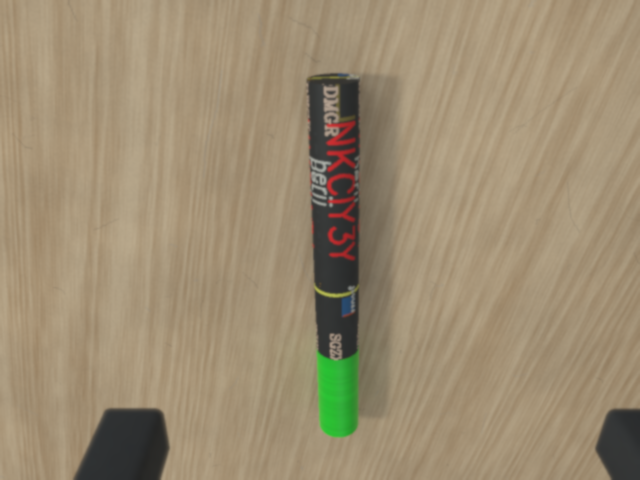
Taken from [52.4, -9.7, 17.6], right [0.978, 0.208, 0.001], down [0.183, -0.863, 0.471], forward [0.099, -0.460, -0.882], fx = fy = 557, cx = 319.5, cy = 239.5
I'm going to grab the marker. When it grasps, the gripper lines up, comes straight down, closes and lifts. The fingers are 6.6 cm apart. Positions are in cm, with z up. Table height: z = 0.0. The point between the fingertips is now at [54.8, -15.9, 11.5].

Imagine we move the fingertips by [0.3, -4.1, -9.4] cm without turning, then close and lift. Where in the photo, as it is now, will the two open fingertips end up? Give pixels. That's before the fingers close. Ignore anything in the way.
[234, 301] and [430, 301]

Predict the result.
The fingers miss it, and close on air.

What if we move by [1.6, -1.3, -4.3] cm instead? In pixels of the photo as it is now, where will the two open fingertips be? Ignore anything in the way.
[275, 337] and [555, 338]
